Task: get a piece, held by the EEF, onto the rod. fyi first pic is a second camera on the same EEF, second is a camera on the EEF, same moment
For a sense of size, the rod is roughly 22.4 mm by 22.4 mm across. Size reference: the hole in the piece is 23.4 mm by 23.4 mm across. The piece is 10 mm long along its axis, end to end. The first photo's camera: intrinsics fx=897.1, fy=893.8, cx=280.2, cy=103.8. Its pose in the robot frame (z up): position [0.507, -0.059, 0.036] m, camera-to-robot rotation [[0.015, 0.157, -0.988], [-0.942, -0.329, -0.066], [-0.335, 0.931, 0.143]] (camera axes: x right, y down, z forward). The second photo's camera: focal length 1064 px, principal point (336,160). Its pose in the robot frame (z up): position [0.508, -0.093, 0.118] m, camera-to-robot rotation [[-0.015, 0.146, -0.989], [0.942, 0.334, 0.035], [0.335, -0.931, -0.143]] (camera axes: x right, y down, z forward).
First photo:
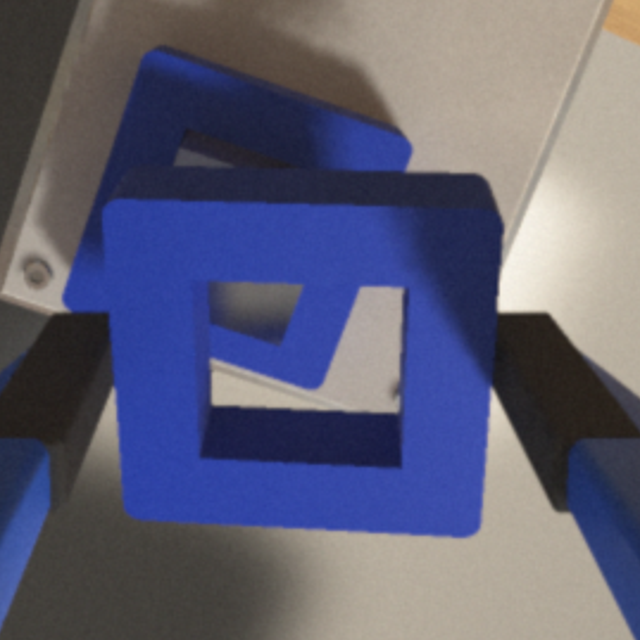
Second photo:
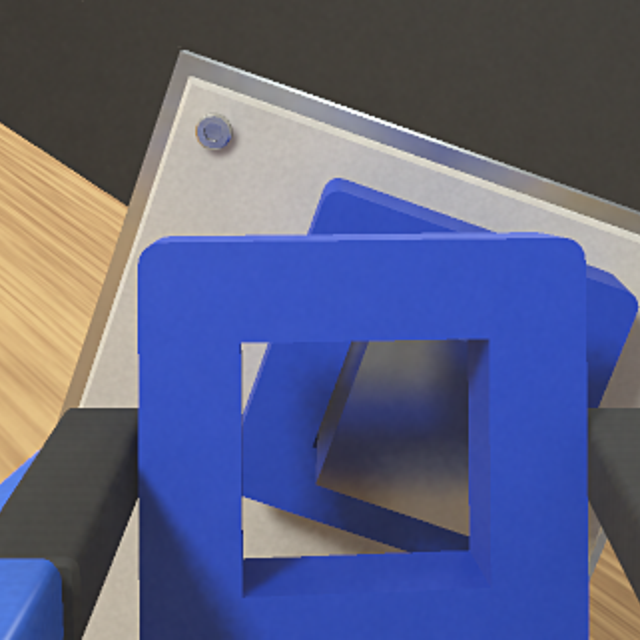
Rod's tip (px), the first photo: (230,249)
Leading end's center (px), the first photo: (304,328)
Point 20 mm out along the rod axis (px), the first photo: (221,302)
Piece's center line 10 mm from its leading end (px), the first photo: (299,377)
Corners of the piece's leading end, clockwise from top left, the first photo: (123,163), (491,172), (469,478), (143,461)
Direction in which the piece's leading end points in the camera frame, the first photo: [0.08, -0.31, 0.95]
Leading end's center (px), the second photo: (356,439)
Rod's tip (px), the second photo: (436,430)
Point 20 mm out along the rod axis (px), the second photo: (455,511)
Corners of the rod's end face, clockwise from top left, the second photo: (379,312), (560,374), (491,543), (315,484)
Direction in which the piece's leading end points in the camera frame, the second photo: [-0.08, 0.01, 1.00]
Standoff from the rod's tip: 15 mm
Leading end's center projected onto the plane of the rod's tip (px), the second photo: (354,387)
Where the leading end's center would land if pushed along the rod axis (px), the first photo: (301,285)

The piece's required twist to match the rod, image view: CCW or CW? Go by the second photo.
CW

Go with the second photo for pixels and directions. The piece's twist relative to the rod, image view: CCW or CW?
CCW

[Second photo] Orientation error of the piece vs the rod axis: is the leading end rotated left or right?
Left

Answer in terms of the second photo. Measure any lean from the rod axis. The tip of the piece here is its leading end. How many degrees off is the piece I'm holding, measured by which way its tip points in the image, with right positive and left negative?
-6°

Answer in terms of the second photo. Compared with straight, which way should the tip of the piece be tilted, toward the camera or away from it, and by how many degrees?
Toward the camera, 9°

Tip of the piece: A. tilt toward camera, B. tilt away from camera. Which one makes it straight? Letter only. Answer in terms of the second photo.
A

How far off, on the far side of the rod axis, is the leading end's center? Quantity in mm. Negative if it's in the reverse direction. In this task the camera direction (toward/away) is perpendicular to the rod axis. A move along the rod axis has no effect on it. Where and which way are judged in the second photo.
-7

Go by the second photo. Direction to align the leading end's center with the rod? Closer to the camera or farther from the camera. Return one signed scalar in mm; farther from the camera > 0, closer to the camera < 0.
7
